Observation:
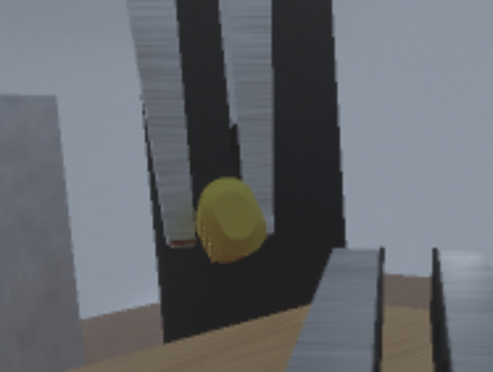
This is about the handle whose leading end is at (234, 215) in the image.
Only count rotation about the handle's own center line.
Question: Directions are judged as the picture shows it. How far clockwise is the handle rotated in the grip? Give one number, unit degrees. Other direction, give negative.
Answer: -19.2

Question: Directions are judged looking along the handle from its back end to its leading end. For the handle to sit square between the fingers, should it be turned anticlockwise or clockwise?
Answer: Anticlockwise
